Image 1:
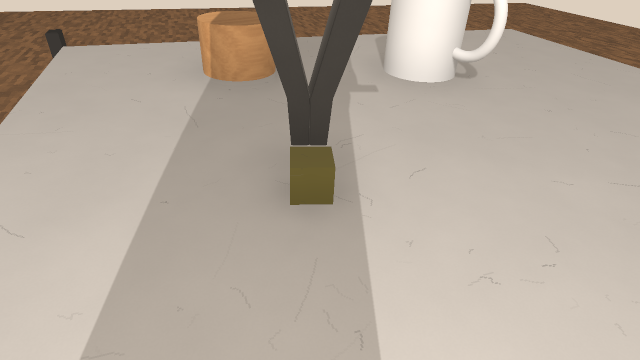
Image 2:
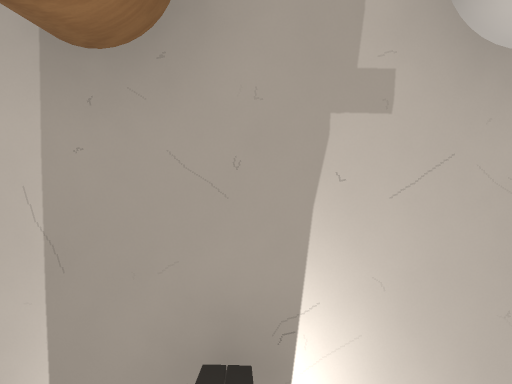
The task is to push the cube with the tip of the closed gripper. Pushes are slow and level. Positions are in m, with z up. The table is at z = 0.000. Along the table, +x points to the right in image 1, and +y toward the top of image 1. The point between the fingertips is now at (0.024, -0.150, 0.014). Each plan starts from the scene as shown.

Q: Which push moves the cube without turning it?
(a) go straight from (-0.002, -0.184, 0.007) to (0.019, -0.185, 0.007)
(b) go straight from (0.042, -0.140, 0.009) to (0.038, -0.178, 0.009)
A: (a)

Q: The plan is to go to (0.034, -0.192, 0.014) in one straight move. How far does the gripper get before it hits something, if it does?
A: About 0.016 m
